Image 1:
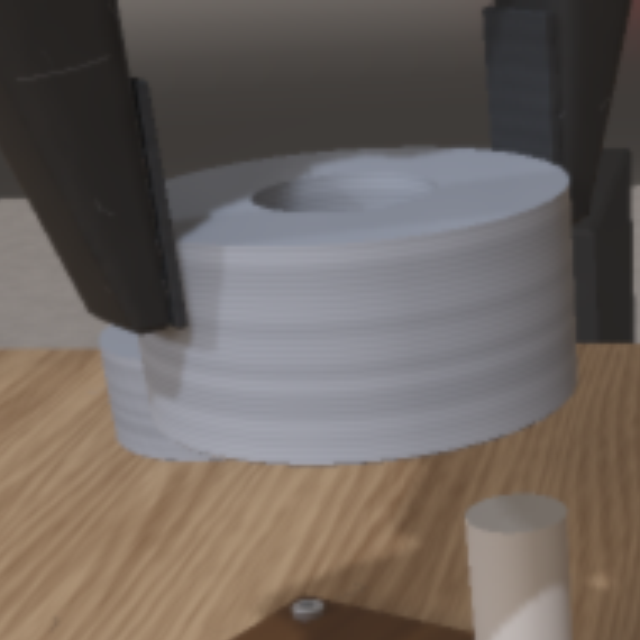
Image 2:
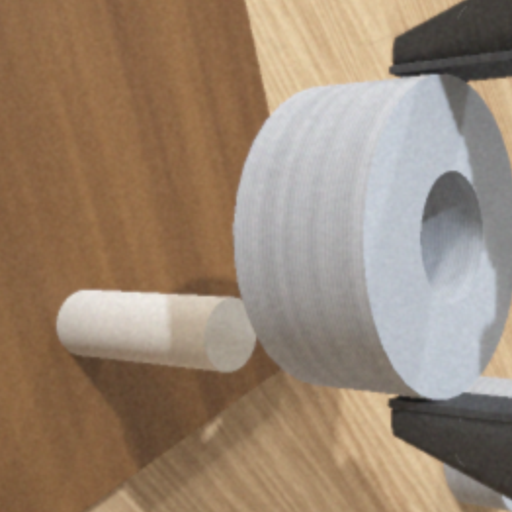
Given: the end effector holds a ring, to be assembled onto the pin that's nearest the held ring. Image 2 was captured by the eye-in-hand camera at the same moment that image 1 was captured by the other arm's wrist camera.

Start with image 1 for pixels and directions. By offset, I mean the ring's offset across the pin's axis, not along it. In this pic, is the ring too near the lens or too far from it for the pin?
Too near

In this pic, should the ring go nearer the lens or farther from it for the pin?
Farther

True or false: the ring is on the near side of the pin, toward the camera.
True

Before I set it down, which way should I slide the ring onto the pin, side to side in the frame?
Right

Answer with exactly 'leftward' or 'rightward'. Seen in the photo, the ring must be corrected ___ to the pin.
rightward

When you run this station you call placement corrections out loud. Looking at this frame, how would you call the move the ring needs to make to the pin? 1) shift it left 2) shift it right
2
